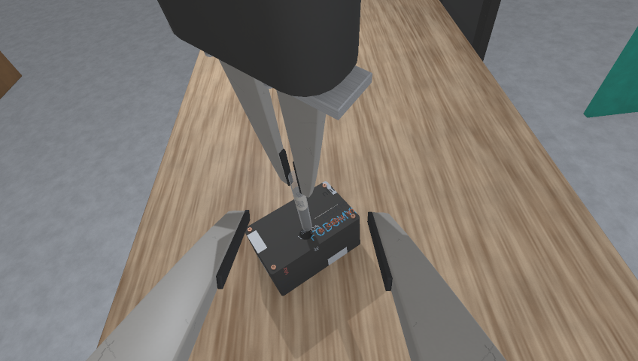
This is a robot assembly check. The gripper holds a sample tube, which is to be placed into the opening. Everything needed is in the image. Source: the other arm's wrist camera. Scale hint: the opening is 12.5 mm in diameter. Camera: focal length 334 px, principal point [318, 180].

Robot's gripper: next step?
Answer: Tilt the sample tube's tail end 11° farther from the camera, pivoting on its tip. Move the sample tube 3 mm left and 2 mm closer to the camera. Then push it straight in.
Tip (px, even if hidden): [307, 226]
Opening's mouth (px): [305, 233]
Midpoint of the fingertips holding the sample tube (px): [296, 187]
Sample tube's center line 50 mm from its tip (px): [301, 204]
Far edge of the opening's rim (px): [304, 228]
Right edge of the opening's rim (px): [312, 232]
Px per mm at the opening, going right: 1.0
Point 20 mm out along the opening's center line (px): [303, 222]
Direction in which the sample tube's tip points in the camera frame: [0.06, 0.49, 0.87]
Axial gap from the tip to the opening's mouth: 8 mm
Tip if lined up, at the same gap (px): [304, 229]
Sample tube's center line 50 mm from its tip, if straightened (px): [299, 195]
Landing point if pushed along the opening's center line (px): [308, 231]
